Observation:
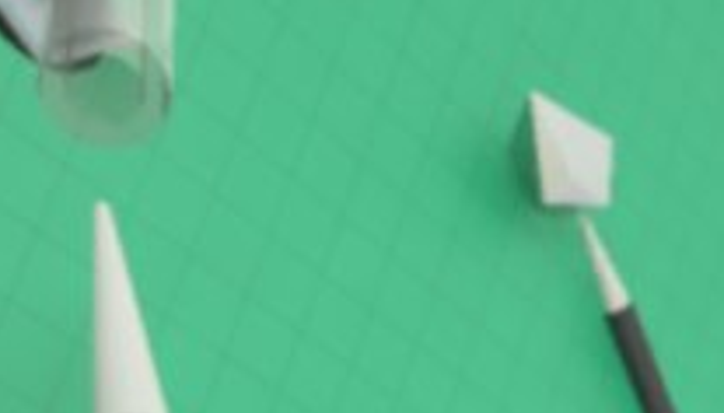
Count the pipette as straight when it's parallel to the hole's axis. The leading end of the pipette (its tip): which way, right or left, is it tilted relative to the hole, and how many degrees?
Left, 7.6°
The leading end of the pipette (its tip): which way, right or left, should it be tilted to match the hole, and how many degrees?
Right, 7.6°
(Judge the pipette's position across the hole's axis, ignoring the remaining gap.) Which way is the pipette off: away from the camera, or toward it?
away
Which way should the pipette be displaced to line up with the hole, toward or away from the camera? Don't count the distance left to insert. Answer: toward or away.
toward
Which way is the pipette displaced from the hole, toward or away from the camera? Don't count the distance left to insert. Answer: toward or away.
away
